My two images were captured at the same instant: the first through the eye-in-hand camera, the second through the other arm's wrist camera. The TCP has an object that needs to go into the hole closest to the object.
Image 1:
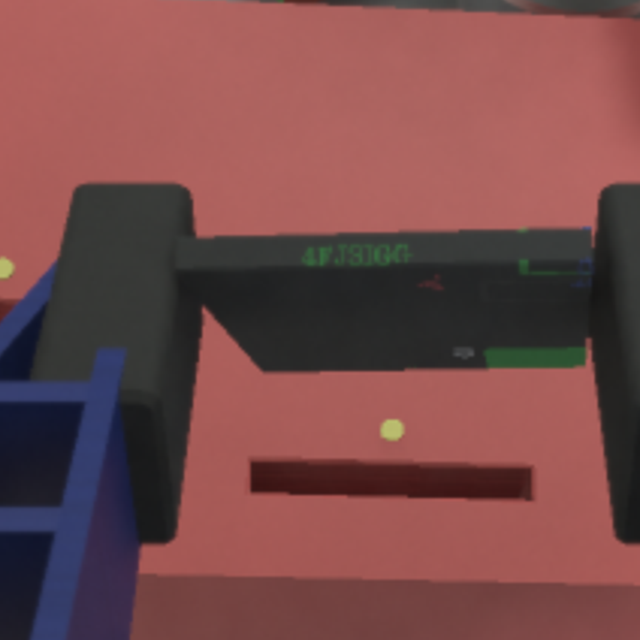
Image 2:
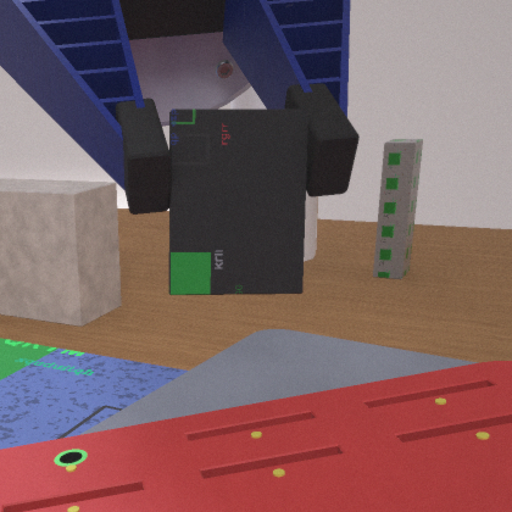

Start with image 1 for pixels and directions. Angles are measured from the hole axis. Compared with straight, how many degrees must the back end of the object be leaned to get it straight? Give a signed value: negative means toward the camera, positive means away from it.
+14°

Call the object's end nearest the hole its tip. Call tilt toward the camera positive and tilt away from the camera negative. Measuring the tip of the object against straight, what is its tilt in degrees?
-14°

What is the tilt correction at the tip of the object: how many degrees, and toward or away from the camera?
14° toward the camera

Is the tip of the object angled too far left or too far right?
Too far right

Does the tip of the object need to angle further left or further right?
Further left
